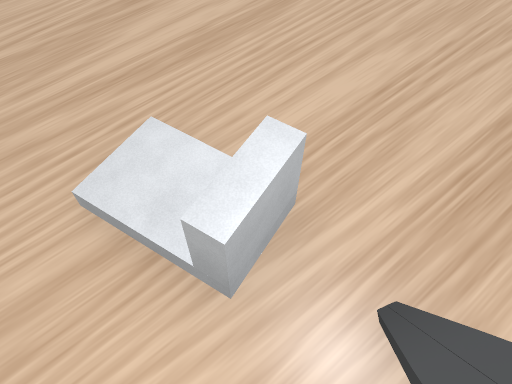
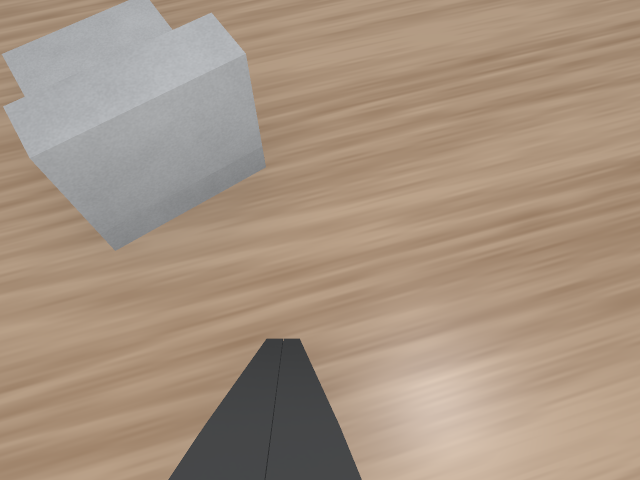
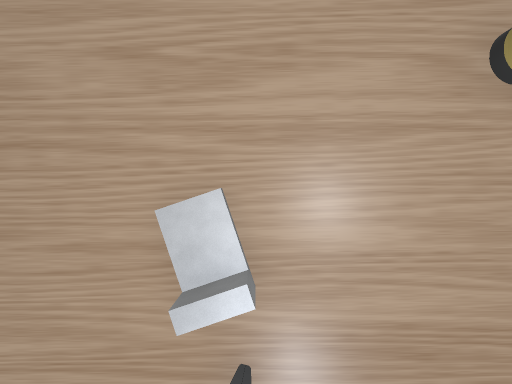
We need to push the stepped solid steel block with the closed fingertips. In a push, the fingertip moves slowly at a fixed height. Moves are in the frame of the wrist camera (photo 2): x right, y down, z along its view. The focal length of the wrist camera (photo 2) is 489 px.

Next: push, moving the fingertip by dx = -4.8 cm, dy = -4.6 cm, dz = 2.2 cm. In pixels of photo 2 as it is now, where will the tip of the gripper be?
(137, 188)

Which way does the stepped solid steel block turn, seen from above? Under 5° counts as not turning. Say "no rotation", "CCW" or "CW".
CW

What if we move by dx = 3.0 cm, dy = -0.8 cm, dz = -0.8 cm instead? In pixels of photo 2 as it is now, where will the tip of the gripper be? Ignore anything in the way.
(395, 322)

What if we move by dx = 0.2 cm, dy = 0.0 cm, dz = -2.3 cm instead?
(283, 367)

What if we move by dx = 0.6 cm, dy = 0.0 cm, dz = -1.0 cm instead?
(302, 354)

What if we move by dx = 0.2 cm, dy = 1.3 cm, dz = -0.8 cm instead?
(288, 402)
